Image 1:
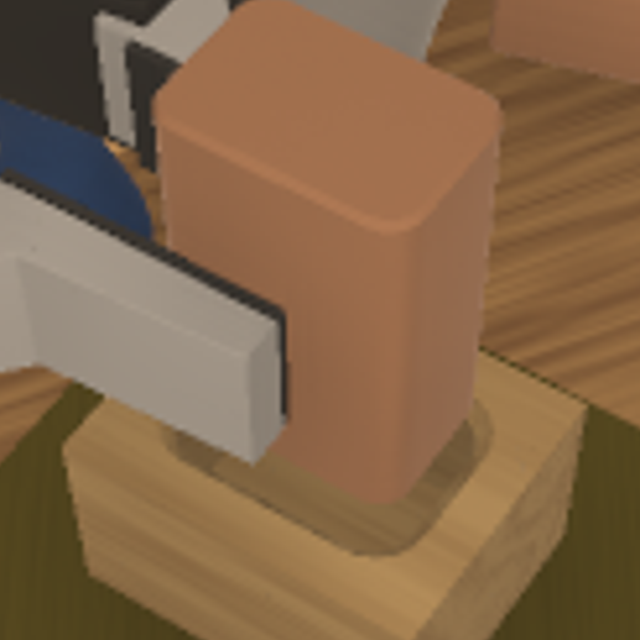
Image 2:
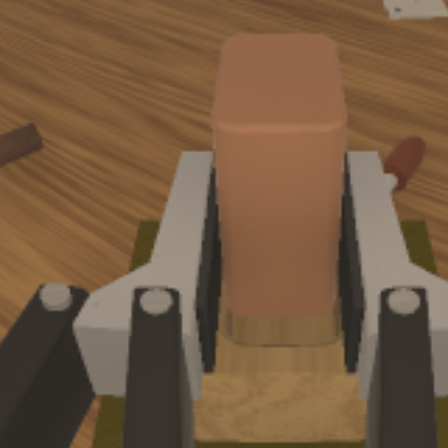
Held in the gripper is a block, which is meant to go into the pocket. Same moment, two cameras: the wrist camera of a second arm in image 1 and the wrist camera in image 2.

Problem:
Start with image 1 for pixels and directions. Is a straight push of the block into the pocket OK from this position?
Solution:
Yes. It's lined up and straight, so slide it straight in.
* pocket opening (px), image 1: (324, 425)
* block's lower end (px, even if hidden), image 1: (327, 398)
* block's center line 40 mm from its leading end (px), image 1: (326, 150)
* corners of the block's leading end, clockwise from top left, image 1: (271, 291), (476, 397), (387, 511), (179, 398)
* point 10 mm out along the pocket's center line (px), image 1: (323, 373)
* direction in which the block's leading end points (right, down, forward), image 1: [0.03, 0.45, 0.89]
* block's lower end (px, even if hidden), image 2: (280, 261)
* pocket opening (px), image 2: (283, 276)
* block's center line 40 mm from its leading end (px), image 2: (279, 104)
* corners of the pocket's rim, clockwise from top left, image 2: (232, 222), (334, 222), (344, 337), (223, 337)
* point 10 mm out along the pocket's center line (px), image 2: (283, 243)
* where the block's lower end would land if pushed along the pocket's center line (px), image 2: (280, 276)
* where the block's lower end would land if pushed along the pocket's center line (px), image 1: (327, 422)
